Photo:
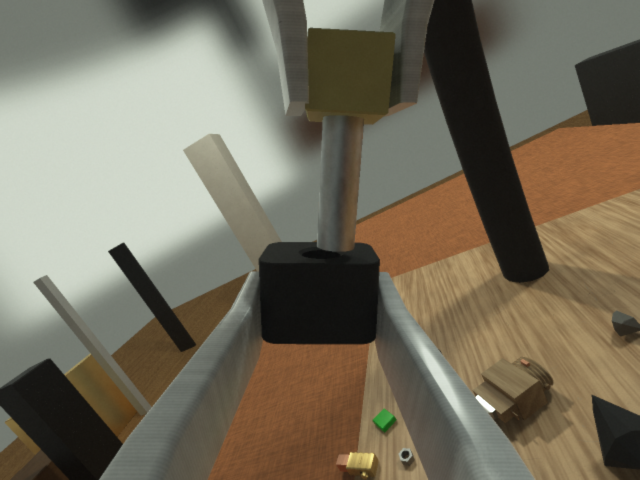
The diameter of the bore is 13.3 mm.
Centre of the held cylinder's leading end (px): x=335, y=246
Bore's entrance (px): x=321, y=252
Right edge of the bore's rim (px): x=340, y=252
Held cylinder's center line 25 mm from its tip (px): x=340, y=166
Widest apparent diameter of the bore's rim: 39 px
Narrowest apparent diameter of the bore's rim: 11 px
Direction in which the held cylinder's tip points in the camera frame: [-0.05, 0.97, 0.24]
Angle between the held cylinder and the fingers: 4 degrees
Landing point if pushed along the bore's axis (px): x=335, y=256
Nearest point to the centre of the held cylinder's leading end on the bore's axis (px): x=321, y=242

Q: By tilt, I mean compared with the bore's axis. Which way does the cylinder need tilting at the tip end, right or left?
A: Right

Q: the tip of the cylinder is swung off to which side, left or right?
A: left

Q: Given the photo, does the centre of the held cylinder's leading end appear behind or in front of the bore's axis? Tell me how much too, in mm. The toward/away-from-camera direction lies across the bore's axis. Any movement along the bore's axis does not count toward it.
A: 5.0 mm in front

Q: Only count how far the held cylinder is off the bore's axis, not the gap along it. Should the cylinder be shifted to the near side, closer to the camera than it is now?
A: No

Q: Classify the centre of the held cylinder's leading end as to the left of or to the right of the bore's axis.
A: Right

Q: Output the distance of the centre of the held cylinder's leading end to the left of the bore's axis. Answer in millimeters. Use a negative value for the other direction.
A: -4.7
